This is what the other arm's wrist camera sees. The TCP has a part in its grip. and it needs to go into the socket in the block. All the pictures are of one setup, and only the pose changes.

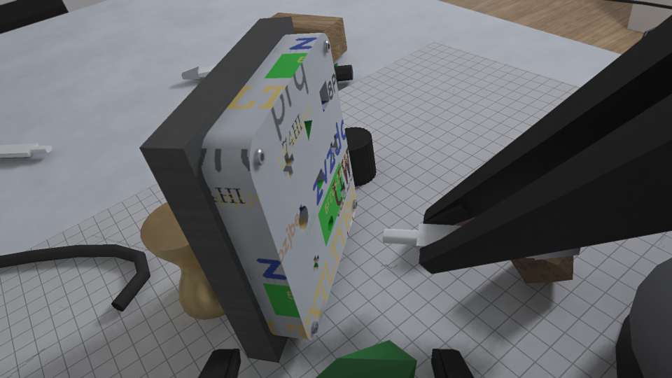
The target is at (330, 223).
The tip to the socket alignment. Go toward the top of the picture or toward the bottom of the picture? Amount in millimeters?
up, 3 mm

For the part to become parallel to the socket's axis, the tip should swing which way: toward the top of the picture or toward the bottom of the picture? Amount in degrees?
up, 1°

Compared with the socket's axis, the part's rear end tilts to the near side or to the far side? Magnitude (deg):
far side, 2°

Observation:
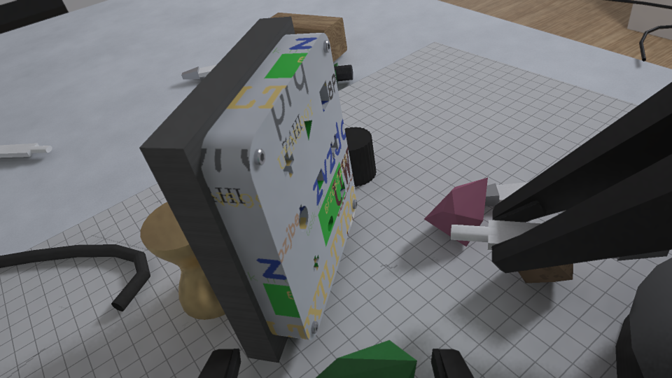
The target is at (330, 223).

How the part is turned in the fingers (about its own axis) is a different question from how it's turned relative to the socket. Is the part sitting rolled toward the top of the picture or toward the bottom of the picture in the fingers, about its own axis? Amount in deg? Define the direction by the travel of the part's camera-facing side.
0°

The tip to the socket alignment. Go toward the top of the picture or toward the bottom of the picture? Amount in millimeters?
0 mm

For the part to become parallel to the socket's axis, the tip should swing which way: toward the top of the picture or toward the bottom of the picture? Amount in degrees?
0°

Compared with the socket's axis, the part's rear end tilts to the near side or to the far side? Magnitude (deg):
0°

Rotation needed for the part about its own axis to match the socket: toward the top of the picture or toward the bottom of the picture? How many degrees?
0°

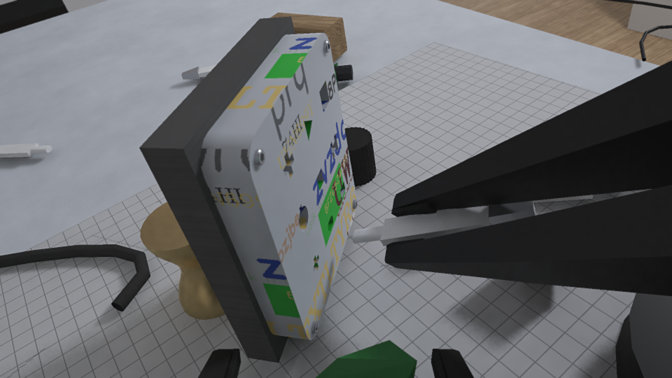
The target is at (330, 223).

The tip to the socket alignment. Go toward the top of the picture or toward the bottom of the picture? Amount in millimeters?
up, 4 mm

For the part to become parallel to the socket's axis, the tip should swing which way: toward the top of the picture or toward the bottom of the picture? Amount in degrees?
up, 12°

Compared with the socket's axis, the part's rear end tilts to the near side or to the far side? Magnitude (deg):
near side, 12°

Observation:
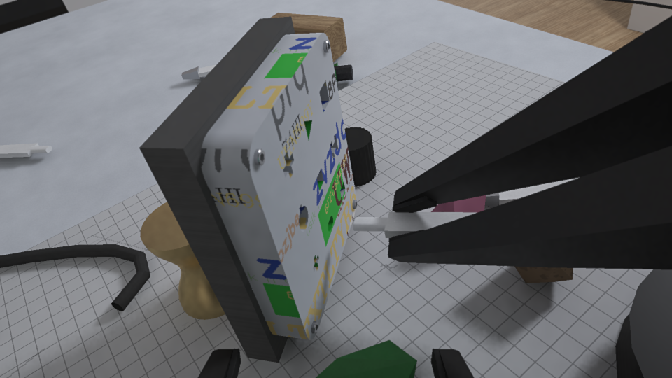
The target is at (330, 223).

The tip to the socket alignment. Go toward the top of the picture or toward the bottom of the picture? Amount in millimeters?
0 mm

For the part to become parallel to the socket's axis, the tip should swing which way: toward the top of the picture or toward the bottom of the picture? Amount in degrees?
up, 3°

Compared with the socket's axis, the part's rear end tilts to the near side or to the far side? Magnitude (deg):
near side, 1°
